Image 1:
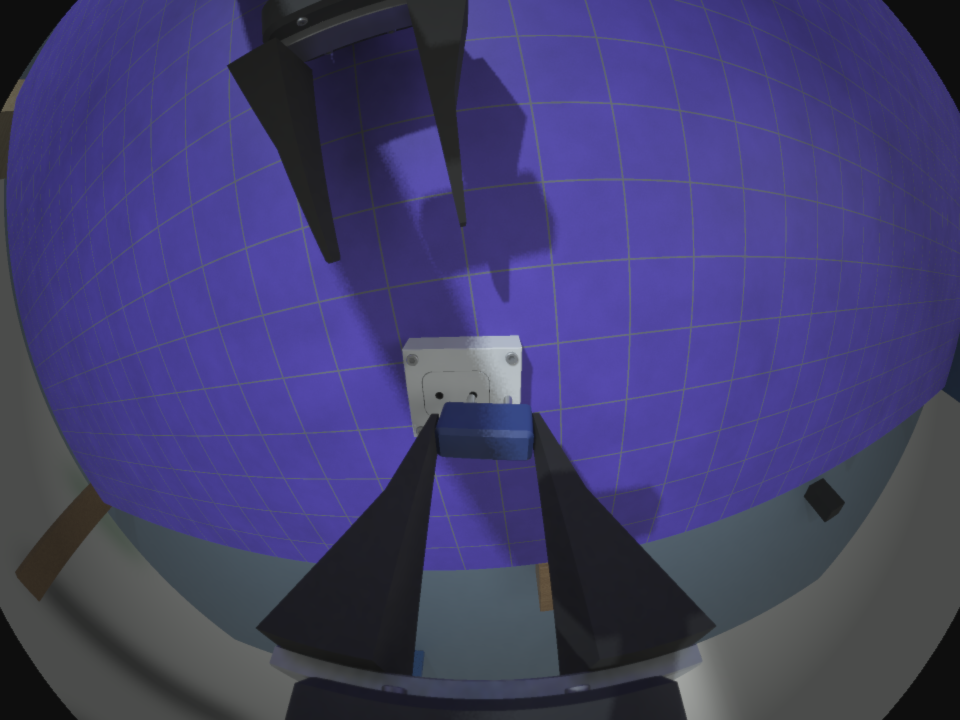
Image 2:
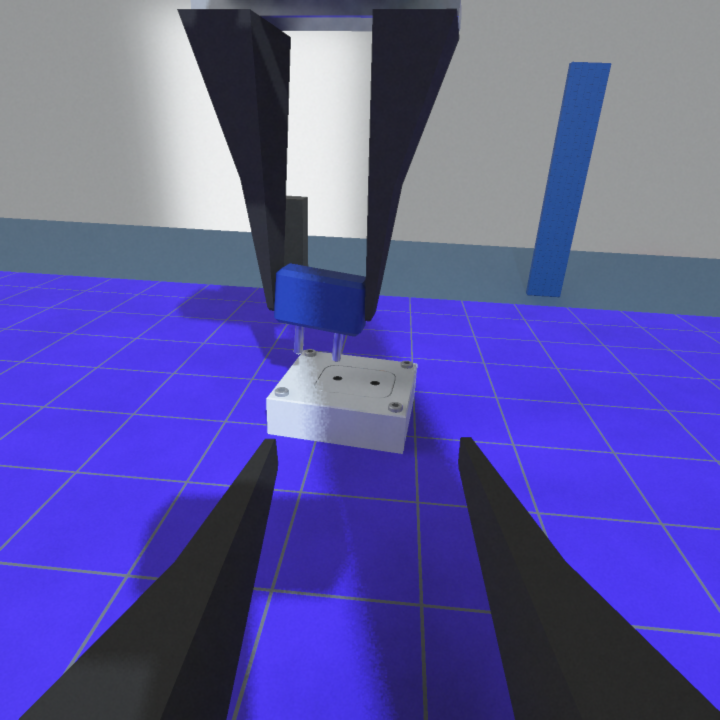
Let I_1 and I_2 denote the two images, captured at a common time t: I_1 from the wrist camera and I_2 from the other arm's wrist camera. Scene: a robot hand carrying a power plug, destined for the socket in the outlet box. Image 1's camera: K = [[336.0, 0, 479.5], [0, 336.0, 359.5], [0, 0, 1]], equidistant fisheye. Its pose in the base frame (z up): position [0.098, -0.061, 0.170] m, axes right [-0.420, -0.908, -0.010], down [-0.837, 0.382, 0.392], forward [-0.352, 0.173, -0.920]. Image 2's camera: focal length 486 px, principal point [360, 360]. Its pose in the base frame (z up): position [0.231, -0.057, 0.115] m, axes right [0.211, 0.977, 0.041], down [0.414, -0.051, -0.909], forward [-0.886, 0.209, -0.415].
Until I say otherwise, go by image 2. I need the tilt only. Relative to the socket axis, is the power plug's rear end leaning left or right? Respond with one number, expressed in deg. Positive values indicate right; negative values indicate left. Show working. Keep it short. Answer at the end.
Leading end at [316, 356]
30 mm back along its center line: [322, 296]
If it were straight, that would be at [317, 296]
The difference has a component of 5.2 px right
At about 2.2 px/mm, that's 5.2 / 2.2 = 2.4 mm
Its rear end leans asin(2.4 / 30) = 5° that way, so its leading end points left
Answer: 5

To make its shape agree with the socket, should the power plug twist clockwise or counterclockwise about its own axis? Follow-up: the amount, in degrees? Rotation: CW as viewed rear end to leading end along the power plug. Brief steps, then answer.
Across its leading end, its midline runs from [294, 351] to [340, 361]
Matched to the socket, that would run from [293, 352] to [340, 361]
So it's rolled about 1° clockwise
Answer: Counterclockwise, 1°

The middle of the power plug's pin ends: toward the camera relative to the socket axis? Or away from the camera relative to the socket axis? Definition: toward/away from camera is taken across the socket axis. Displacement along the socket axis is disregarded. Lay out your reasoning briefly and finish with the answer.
Image 2: leading end at [316, 356], socket at [356, 380]
Image 1: leading end at [489, 398], socket at [456, 395]
Let g be the gap along the axis, d the offset away from image 2's camera, and s the offset to the right in image 2
s ≈ -19.4 mm
In image 2 it looks 10.8 mm out along the axis: 0.89 g + 0.45 d + 0.02 s = 10.8
In image 1 it looks -1.2 mm out along the axis: 0.49 g + 0.8 d + 0.35 s = -1.2
Solving: g = 13.1 mm, d = -1.0 mm
Answer: Toward
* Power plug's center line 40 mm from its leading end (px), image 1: [483, 446]
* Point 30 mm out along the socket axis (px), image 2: [358, 323]
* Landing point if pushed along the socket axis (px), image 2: [316, 380]
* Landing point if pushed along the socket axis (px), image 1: [489, 386]
